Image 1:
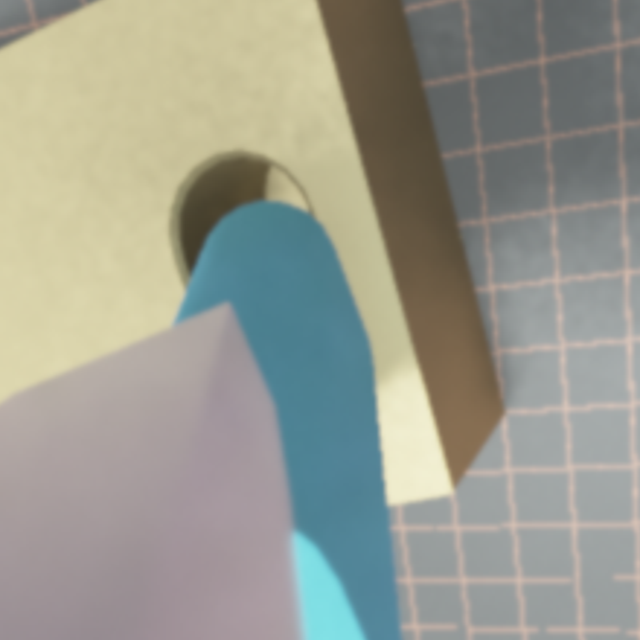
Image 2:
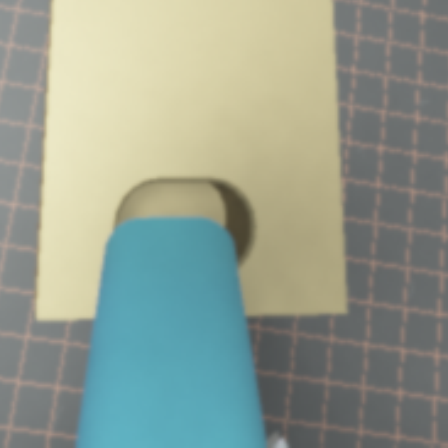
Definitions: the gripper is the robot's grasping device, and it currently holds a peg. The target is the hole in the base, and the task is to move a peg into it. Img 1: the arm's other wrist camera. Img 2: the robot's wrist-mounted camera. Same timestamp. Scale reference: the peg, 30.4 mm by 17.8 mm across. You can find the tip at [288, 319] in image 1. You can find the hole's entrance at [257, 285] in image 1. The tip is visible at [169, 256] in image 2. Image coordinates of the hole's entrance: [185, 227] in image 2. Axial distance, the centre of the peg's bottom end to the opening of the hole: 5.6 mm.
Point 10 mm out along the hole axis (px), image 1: [227, 303]
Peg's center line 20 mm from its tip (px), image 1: [282, 368]
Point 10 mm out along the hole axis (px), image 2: [192, 231]
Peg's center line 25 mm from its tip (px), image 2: [169, 312]
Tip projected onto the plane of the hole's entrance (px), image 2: [166, 253]
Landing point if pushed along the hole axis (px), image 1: [303, 308]

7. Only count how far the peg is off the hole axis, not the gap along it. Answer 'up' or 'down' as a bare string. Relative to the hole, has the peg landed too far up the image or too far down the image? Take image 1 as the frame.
down

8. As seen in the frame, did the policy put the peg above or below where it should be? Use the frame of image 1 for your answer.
Below

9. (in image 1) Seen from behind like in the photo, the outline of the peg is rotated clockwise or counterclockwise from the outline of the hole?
counterclockwise

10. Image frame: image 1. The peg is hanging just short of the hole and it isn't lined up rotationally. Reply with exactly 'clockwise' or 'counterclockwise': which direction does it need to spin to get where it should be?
clockwise

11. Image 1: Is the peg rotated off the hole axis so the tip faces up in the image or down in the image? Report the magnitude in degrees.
0.6° up

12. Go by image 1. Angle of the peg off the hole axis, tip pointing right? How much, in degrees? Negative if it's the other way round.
-19.7
